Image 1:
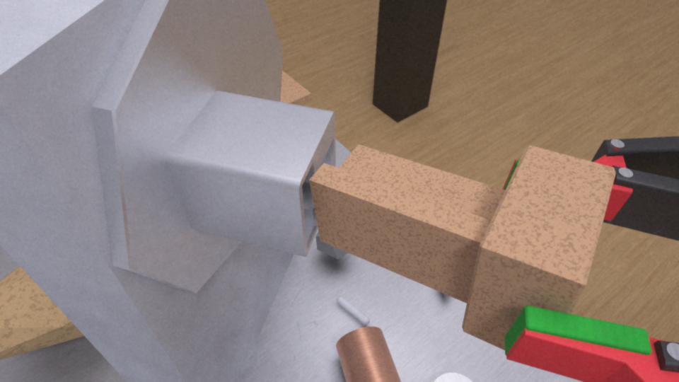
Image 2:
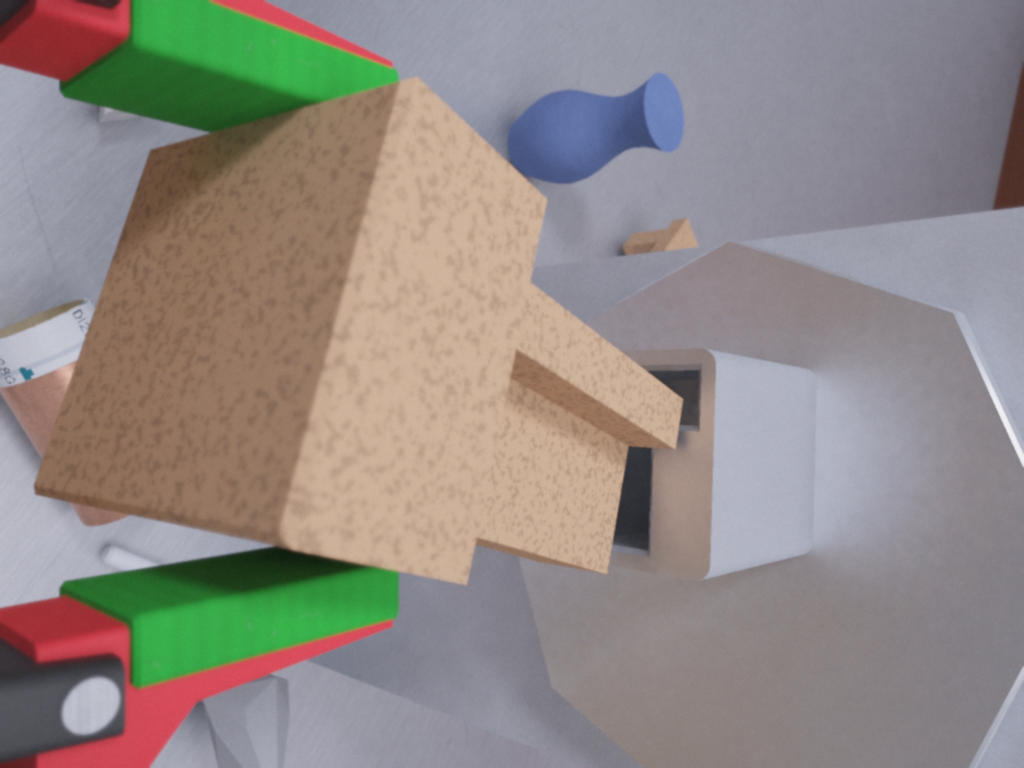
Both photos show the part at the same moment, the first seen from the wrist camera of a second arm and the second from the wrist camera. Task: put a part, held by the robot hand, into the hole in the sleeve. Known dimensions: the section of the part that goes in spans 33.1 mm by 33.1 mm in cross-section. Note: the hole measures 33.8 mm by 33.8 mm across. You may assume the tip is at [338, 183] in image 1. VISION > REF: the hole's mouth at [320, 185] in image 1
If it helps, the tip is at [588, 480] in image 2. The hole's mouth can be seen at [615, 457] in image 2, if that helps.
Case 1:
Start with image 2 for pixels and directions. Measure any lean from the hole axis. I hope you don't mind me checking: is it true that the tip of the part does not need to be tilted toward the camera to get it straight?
No
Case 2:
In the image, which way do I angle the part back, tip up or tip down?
Tip up
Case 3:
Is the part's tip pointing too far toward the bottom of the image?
Yes
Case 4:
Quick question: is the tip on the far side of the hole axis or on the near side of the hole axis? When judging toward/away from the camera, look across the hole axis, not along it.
Far side
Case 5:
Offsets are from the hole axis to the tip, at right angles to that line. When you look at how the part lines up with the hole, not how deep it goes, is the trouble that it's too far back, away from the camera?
Yes
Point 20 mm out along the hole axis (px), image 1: [371, 196]
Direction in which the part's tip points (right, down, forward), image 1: [-0.86, -0.31, 0.41]
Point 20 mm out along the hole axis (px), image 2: [550, 458]
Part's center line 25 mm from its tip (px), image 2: [516, 446]
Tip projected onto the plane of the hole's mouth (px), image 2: [606, 479]
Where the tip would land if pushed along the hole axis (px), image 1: [323, 180]
